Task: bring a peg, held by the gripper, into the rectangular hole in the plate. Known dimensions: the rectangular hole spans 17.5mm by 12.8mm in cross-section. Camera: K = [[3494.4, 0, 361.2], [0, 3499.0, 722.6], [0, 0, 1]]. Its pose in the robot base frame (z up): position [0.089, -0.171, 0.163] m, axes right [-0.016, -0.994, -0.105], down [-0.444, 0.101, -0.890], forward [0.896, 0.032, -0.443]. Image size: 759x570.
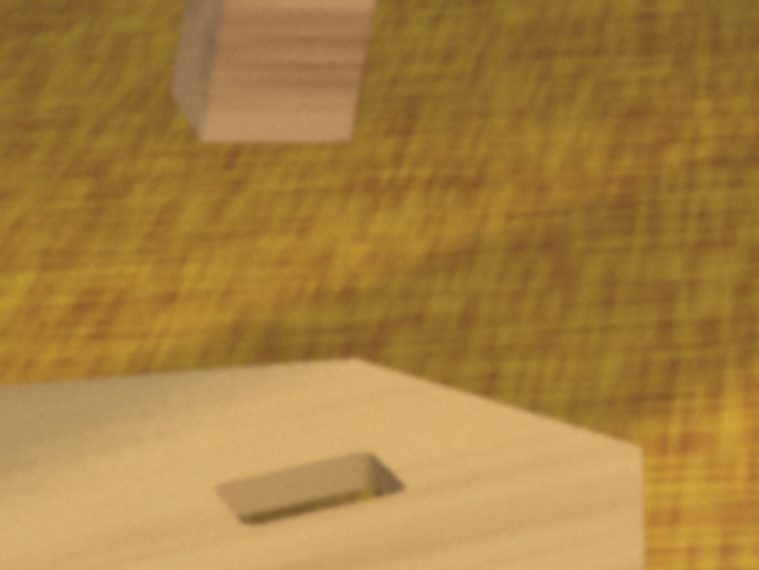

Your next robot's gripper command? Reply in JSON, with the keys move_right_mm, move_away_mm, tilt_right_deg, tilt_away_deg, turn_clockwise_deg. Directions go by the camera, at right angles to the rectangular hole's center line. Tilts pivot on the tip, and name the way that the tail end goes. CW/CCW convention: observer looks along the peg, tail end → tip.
{"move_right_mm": 0.4, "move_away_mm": -1.4, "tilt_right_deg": -15, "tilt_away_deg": 10, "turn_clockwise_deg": 1}
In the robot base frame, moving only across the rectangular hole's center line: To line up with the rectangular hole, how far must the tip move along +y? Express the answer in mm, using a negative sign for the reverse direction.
-0.4
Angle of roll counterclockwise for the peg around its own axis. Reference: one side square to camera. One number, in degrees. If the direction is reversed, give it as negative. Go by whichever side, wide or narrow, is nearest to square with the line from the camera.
23
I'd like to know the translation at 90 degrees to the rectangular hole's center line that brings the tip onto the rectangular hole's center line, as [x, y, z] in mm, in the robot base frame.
[-1.4, -0.4, 0.0]
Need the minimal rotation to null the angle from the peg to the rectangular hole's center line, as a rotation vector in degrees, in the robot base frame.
[-16, 9, 0]
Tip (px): (260, 115)
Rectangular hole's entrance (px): (309, 487)
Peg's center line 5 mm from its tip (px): (268, 68)
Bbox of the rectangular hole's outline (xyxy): [209, 449, 410, 528]
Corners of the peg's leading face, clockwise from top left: (169, 90), (316, 90), (351, 140), (201, 141)
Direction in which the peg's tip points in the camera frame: [-0.17, 0.80, 0.57]
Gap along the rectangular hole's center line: 38.7 mm
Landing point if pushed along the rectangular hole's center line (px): (305, 483)
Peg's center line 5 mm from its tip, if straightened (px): (254, 65)
